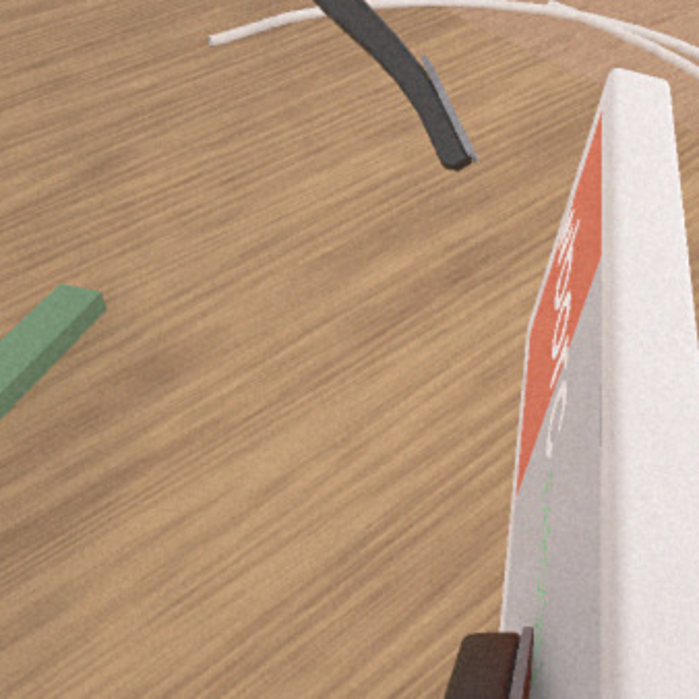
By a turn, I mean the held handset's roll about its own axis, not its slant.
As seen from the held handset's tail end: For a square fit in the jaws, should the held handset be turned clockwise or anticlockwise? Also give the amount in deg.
Anticlockwise, 16°
